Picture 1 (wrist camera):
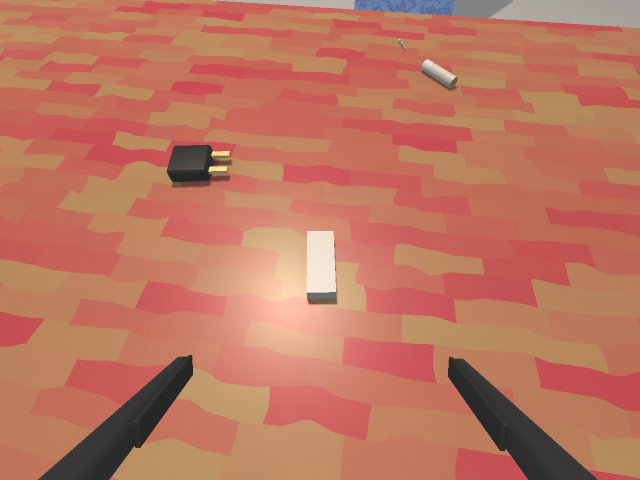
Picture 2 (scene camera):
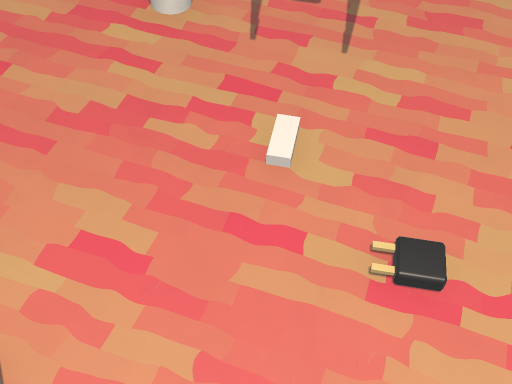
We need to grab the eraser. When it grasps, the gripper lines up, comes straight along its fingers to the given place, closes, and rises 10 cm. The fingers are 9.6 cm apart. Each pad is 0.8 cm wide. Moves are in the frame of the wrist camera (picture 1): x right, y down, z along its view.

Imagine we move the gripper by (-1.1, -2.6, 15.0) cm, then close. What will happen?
It's held firmly, and lifts cleanly.

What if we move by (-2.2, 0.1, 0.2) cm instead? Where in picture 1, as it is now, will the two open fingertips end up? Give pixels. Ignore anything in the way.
(136, 363) and (387, 365)

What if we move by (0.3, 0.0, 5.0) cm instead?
(235, 328) and (416, 330)
